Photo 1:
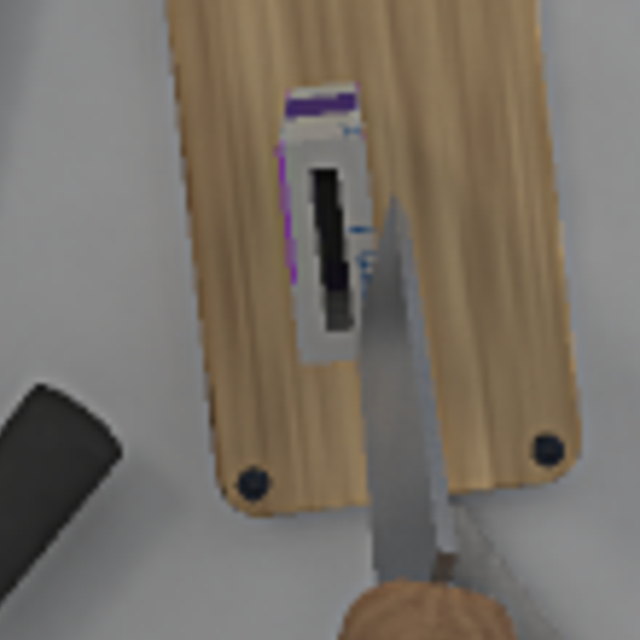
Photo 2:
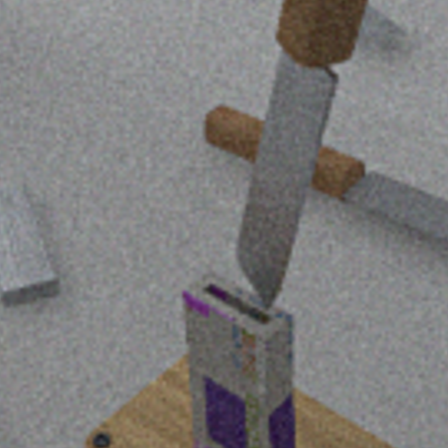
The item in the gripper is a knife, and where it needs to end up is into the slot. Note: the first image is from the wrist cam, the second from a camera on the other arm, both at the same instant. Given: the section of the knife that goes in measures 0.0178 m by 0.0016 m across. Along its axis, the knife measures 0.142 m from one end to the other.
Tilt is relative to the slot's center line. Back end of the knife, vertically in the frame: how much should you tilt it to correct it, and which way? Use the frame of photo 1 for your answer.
15°, up
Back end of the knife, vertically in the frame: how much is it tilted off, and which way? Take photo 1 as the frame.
15°, down
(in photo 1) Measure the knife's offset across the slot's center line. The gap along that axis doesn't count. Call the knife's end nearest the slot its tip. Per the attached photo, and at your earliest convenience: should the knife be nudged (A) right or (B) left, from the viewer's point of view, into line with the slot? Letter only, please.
B
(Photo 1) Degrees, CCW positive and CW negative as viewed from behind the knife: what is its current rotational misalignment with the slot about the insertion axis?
-19°
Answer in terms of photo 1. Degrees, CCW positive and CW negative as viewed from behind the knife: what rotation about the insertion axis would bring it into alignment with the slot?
19°
